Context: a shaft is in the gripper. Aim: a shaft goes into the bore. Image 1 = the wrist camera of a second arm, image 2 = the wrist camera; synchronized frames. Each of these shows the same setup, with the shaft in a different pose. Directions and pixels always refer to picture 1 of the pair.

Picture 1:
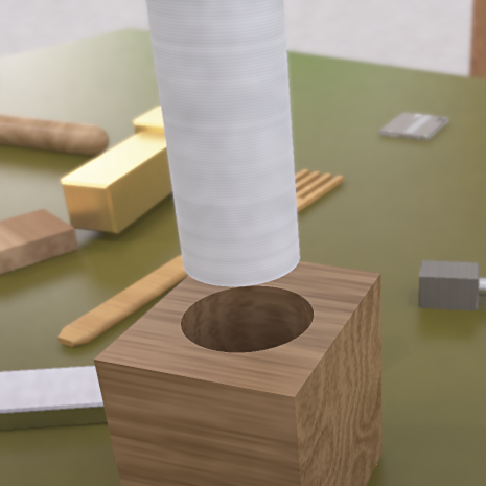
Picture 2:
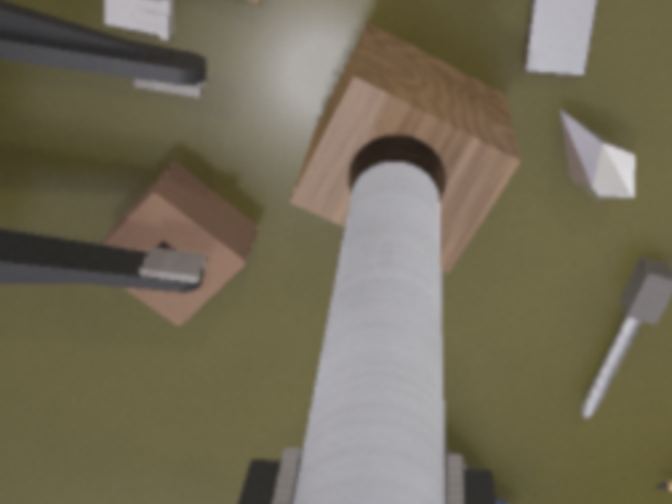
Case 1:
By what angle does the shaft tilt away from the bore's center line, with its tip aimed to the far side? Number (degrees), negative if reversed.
0
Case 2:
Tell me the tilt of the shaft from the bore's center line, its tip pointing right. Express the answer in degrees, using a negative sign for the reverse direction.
0
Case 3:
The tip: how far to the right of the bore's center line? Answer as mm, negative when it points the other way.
0.0
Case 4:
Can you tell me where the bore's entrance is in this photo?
x=248, y=317
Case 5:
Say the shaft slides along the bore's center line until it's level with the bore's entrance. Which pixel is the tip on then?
x=248, y=317
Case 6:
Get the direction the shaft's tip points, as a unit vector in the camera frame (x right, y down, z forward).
[-0.01, 0.86, 0.50]

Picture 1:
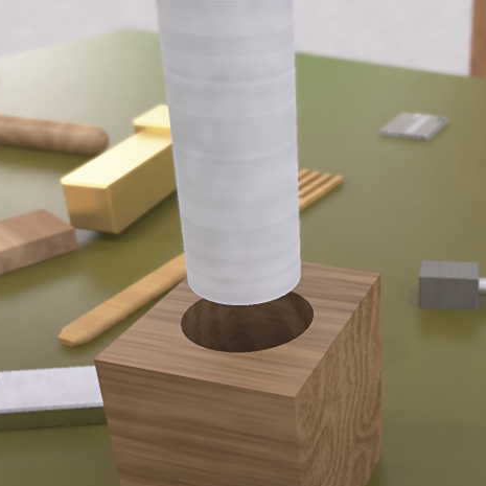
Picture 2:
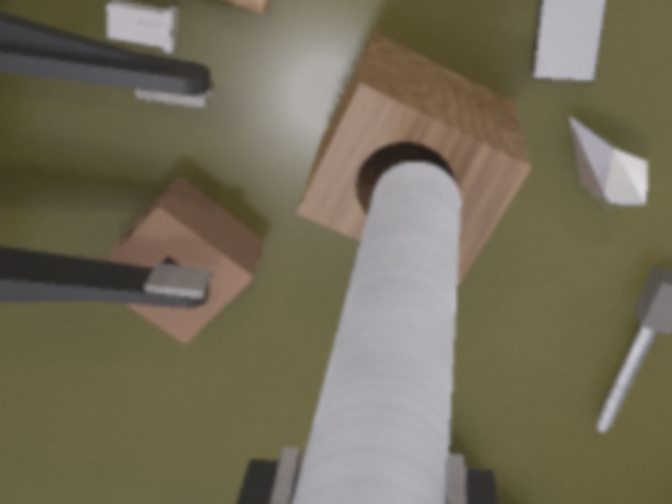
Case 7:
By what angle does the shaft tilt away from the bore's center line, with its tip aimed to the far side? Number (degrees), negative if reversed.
3
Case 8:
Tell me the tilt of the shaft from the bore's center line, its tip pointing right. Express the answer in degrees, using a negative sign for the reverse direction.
-1
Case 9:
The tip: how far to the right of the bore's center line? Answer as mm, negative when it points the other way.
0.2
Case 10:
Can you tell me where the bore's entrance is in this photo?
x=248, y=317
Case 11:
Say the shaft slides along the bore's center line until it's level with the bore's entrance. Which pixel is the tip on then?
x=248, y=309
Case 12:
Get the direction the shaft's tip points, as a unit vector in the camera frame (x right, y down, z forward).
[-0.05, 0.84, 0.55]

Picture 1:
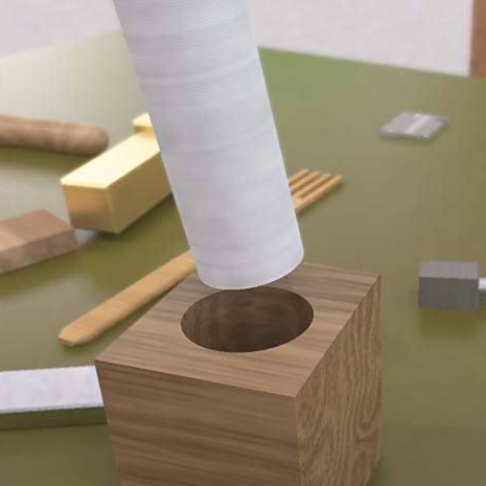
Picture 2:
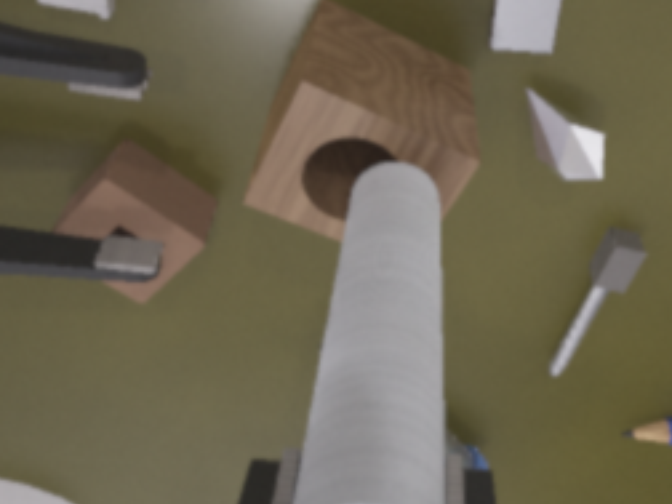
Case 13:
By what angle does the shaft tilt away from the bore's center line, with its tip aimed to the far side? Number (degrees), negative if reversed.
1
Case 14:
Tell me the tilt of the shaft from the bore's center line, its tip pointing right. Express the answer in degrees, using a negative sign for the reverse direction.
9
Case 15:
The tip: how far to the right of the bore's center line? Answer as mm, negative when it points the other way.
1.6
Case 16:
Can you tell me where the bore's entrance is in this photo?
x=248, y=317
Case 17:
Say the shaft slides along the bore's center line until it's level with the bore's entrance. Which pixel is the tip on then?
x=254, y=290
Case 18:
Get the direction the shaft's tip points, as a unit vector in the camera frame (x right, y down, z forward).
[0.13, 0.83, 0.54]
